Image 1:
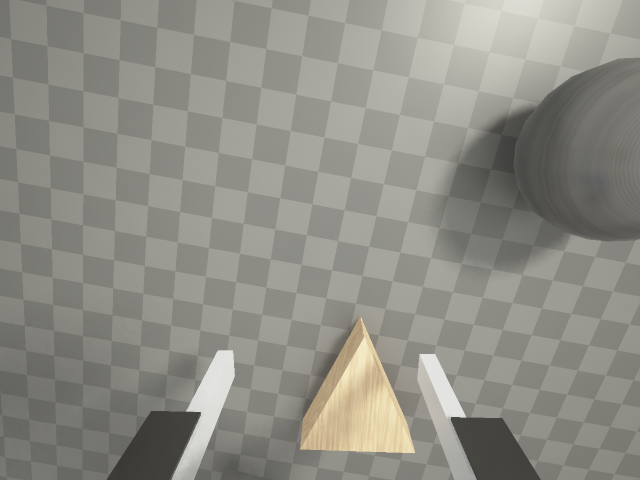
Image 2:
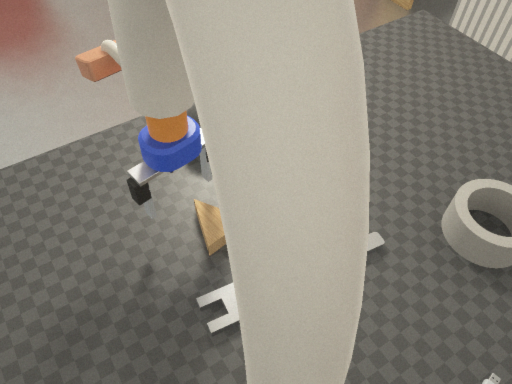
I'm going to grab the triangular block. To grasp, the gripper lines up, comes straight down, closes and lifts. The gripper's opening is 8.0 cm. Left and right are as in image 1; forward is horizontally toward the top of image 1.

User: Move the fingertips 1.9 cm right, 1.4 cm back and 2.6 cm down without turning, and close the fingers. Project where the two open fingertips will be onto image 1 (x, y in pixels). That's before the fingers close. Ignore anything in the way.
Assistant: (285, 355) and (440, 358)

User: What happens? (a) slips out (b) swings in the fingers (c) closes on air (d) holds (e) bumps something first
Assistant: d
